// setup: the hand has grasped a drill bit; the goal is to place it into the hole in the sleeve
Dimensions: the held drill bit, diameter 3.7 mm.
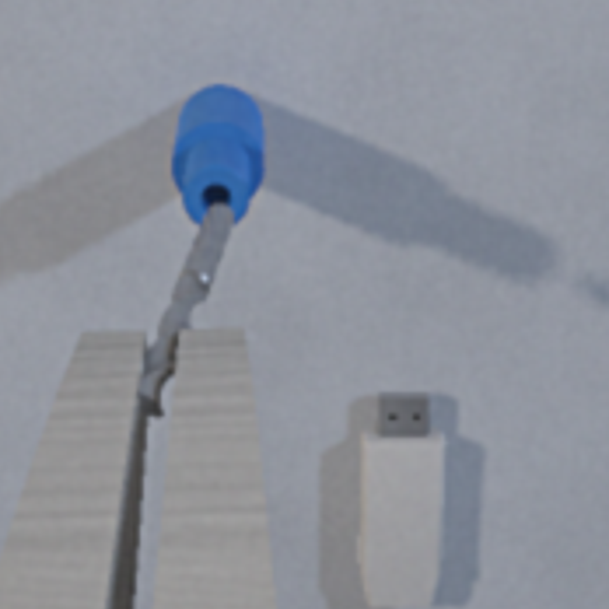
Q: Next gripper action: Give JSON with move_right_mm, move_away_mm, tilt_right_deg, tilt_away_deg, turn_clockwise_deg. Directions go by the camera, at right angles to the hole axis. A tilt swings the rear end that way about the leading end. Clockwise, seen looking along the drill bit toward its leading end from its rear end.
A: {"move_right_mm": -0.6, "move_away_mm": -0.4, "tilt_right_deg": 6, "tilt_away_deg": -1, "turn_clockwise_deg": 0}
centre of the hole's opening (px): (216, 198)
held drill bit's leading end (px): (220, 217)
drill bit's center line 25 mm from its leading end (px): (190, 293)
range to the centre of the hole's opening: 18.8 cm
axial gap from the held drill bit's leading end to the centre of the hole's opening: 6.2 mm
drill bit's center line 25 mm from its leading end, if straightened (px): (216, 292)
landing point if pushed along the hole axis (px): (221, 201)
